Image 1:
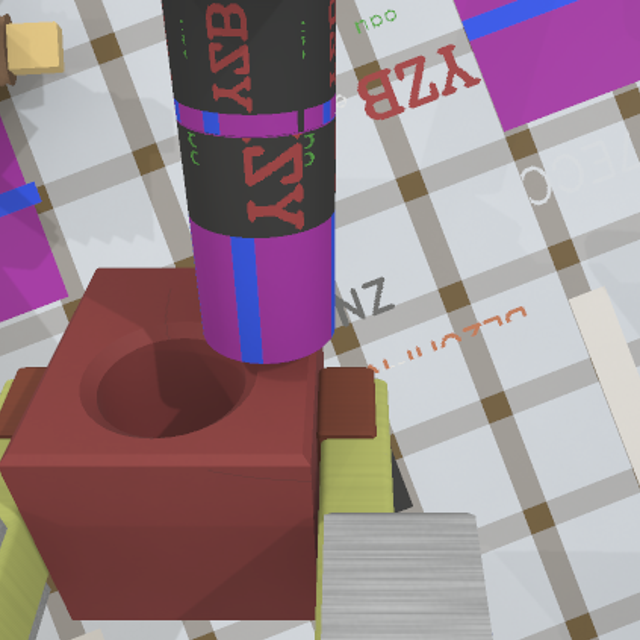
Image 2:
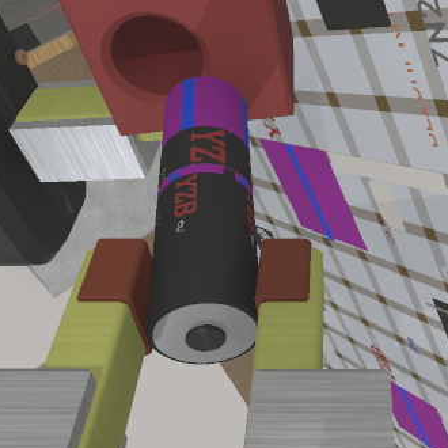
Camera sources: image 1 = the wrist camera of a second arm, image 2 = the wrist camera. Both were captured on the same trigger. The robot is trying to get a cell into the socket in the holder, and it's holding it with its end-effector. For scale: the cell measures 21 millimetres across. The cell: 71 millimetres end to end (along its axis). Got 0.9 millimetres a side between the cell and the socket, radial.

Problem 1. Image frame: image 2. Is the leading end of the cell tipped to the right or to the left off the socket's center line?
left

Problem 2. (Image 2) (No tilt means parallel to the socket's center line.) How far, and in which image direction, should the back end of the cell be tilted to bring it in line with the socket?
5° to the left

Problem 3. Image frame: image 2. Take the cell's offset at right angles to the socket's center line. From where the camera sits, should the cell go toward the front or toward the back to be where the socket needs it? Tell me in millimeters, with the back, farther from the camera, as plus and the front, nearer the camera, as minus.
-9 mm

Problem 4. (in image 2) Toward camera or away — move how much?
9 mm toward the camera.
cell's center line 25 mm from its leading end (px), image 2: (206, 173)
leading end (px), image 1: (269, 327)
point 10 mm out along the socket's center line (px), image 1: (158, 322)
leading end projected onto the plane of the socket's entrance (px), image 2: (206, 105)
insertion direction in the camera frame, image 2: [-0.05, -0.71, 0.70]
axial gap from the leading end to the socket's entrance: 2 mm
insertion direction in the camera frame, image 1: [0.00, 0.76, 0.65]
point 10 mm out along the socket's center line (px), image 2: (150, 84)
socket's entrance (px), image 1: (170, 374)
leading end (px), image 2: (206, 109)
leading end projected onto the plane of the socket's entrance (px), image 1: (270, 338)
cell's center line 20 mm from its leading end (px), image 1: (262, 210)
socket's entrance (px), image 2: (156, 61)

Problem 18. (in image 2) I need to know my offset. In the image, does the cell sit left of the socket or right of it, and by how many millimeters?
Right of it, 14 mm

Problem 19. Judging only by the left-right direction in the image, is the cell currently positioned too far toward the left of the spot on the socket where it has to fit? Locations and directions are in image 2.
No

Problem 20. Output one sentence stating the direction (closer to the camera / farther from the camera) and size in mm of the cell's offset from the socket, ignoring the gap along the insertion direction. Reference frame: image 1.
The cell is 5 mm farther from the camera.

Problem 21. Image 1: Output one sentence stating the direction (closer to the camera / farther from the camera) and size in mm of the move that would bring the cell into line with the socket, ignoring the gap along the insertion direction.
Move it 5 mm closer to the camera.
